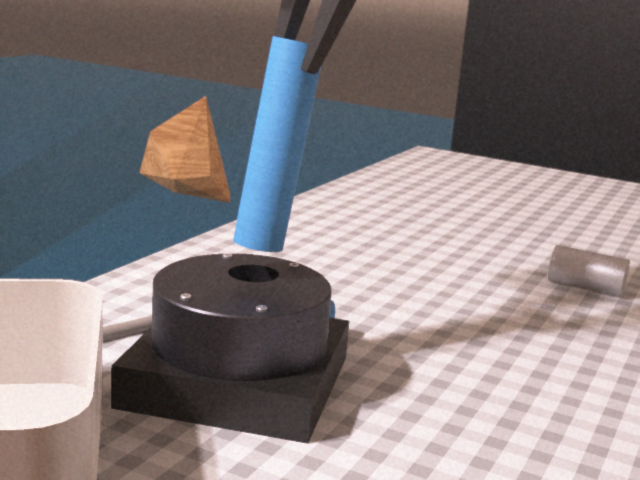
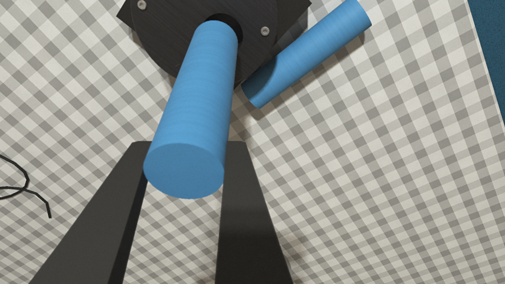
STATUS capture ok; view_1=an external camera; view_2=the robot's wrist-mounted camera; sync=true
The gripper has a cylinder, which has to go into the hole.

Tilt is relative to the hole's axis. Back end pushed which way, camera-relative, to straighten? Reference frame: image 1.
Toward the camera.
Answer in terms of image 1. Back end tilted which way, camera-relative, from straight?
Away from the camera.
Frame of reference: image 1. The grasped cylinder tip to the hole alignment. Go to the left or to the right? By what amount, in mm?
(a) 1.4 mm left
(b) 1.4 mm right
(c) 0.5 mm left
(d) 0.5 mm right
a
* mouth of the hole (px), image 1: (253, 273)
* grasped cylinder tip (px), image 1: (258, 244)
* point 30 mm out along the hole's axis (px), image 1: (256, 217)
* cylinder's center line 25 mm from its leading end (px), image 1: (267, 197)
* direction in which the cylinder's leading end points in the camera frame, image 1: [-0.21, 0.96, 0.20]
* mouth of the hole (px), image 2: (221, 35)
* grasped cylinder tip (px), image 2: (215, 43)
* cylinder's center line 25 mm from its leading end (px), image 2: (210, 62)
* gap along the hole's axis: 15.9 mm
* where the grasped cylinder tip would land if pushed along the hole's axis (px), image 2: (218, 36)
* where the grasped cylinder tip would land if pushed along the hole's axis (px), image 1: (256, 274)
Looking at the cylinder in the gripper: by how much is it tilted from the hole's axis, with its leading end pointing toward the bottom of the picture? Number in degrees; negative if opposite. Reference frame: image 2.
-9
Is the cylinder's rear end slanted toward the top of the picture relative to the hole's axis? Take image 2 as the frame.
no
